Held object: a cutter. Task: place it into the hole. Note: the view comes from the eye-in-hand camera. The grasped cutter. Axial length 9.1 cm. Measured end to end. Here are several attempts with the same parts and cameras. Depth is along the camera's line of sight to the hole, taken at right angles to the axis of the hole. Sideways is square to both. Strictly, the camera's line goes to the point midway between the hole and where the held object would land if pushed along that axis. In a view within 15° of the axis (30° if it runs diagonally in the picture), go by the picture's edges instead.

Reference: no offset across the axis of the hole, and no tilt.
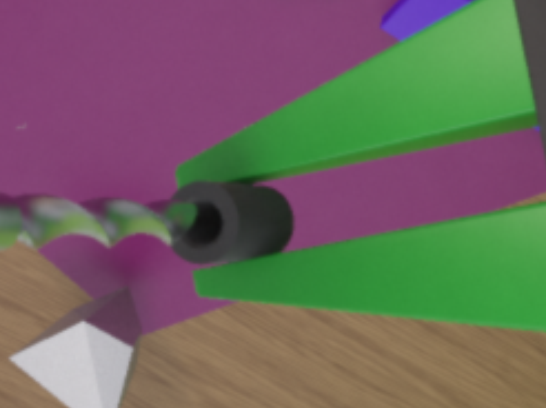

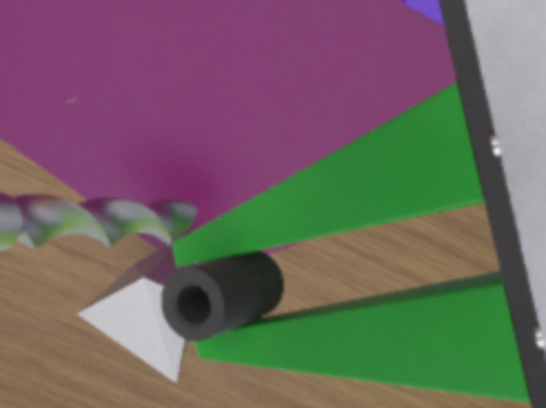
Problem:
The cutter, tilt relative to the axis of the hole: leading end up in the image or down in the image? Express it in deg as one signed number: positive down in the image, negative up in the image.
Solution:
6

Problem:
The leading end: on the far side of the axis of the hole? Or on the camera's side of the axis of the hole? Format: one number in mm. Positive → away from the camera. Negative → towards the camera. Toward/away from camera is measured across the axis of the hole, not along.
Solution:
-19.1

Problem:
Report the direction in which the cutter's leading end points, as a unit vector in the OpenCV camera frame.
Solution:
[0.45, 0.00, 0.89]

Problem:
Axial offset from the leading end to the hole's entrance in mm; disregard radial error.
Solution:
24.3 mm

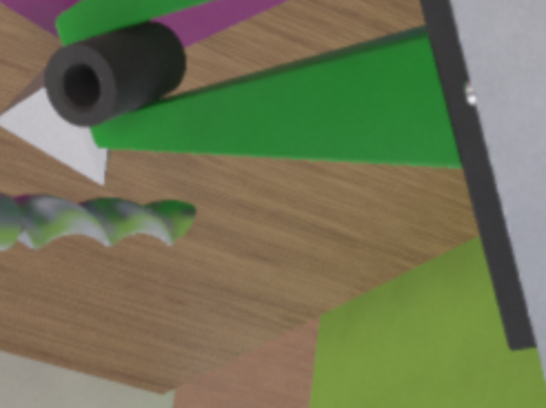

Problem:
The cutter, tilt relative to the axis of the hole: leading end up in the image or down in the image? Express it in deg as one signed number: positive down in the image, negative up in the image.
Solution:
16

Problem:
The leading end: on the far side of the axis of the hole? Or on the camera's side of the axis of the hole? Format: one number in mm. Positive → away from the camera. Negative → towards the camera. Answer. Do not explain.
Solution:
-7.5

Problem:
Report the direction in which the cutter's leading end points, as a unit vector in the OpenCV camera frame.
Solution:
[0.45, 0.00, 0.89]

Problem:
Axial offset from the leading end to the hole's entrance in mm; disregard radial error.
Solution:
1.7 mm

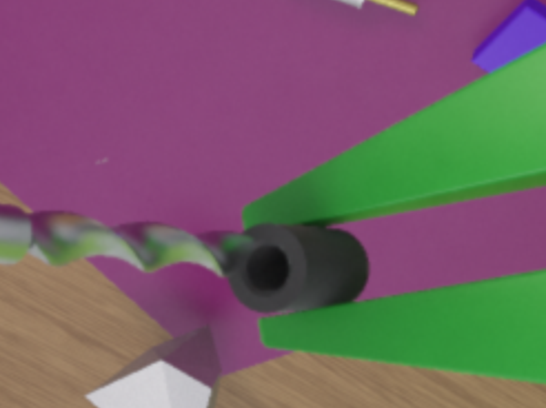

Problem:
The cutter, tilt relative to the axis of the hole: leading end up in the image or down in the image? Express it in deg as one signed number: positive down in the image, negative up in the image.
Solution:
2

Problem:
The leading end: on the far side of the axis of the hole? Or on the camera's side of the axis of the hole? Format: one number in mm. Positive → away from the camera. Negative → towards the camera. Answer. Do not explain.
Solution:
4.0

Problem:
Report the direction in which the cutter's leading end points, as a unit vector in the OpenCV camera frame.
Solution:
[0.60, 0.07, 0.80]

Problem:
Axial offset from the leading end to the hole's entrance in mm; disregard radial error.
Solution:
1.4 mm

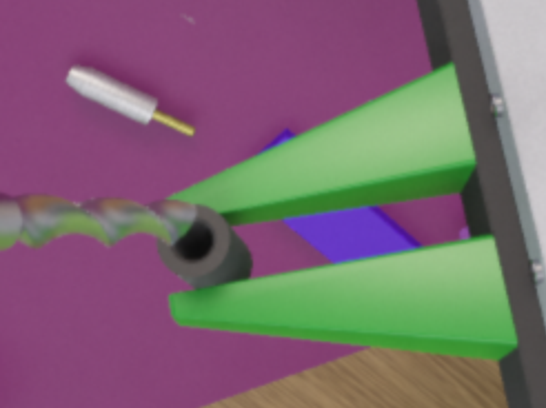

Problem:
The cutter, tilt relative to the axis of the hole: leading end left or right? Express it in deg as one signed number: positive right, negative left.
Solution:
14

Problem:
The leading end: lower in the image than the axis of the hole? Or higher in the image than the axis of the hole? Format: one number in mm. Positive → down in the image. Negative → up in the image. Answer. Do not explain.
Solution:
3.6

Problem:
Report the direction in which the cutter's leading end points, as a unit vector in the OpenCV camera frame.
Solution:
[0.45, 0.00, 0.89]

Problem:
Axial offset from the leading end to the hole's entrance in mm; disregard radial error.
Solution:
29.8 mm

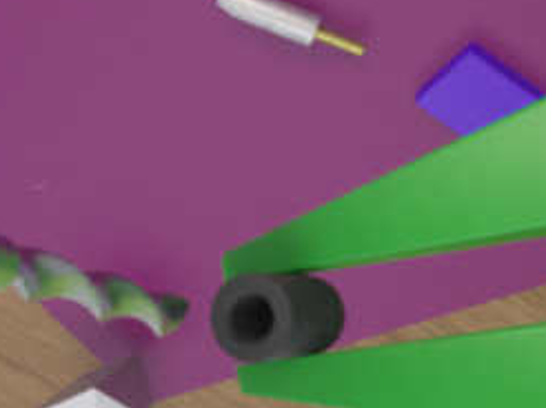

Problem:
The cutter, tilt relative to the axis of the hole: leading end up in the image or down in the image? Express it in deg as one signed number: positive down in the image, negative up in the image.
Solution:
9

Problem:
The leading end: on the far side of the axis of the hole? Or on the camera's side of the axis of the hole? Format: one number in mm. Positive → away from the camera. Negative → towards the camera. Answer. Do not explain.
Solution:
13.8

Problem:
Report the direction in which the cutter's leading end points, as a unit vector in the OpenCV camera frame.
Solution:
[0.43, 0.20, 0.88]

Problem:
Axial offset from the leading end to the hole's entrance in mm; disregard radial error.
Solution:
0.6 mm

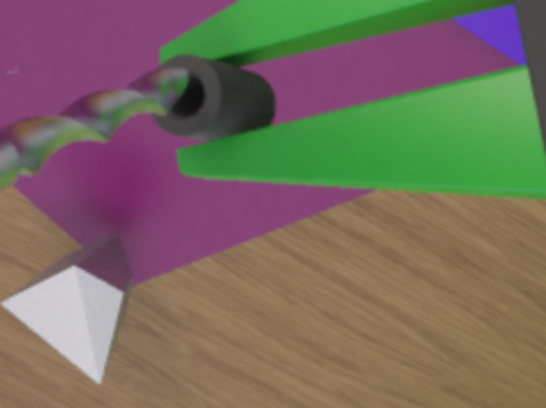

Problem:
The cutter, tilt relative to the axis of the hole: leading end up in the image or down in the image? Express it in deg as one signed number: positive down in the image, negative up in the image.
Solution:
-16

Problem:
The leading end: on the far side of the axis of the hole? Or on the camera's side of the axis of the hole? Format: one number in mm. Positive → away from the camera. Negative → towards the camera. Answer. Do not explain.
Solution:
-4.8

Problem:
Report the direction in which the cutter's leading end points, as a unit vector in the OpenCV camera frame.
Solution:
[0.44, -0.29, 0.85]

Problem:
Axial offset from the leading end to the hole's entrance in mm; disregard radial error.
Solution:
12.7 mm

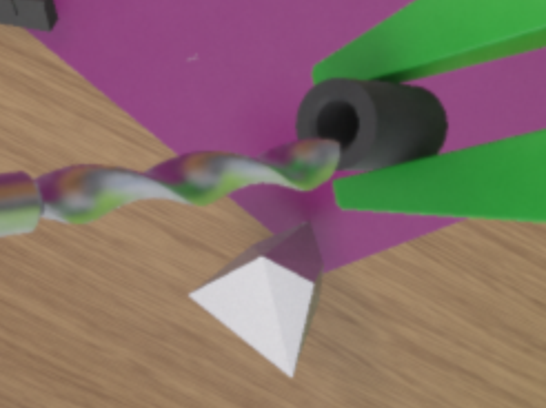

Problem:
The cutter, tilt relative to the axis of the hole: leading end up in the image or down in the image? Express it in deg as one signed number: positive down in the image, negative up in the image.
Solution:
-5

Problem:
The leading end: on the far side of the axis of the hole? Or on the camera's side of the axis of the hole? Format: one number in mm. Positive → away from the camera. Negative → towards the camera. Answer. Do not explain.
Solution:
-3.8

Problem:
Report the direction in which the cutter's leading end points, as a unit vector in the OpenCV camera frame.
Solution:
[0.80, -0.13, 0.58]

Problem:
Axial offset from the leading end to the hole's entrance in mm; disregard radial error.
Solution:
8.2 mm
